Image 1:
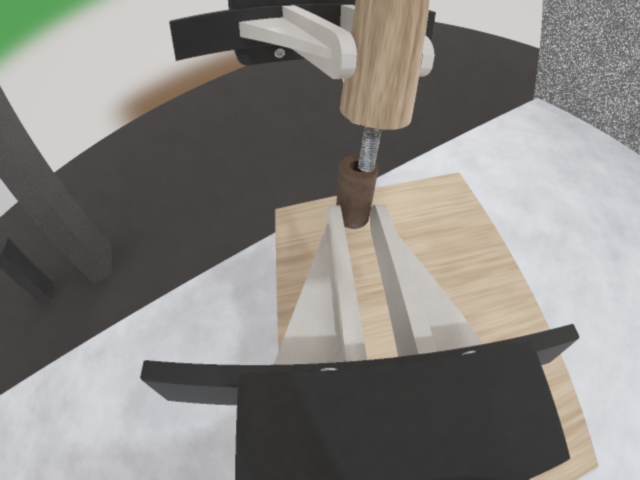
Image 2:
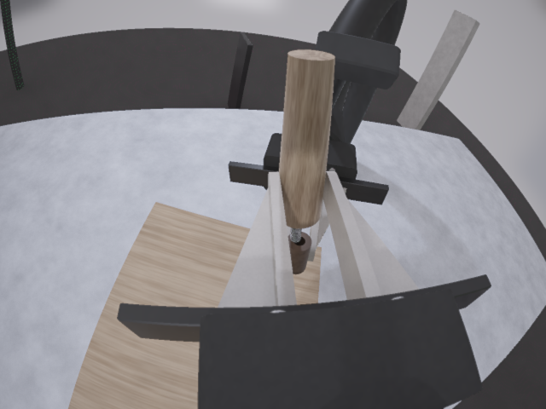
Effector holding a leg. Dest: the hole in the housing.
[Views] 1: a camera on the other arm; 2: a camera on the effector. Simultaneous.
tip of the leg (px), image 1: (366, 167)
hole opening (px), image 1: (359, 166)
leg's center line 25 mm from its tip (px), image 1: (377, 105)
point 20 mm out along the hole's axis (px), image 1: (365, 117)
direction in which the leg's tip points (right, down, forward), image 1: [-0.05, 0.65, 0.76]
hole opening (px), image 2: (299, 240)
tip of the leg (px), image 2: (295, 238)
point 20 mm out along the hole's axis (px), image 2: (303, 217)
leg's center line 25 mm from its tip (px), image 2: (298, 208)
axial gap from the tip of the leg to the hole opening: 0.2 mm
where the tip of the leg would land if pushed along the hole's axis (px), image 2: (295, 238)
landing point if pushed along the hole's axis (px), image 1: (366, 167)

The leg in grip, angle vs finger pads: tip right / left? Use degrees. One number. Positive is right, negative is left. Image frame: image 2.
1

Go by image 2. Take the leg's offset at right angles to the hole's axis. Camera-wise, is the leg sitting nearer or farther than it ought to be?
farther

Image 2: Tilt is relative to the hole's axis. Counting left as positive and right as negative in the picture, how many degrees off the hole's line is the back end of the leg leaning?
2°

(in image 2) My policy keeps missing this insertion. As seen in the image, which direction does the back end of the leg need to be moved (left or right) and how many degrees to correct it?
Right, 2 degrees
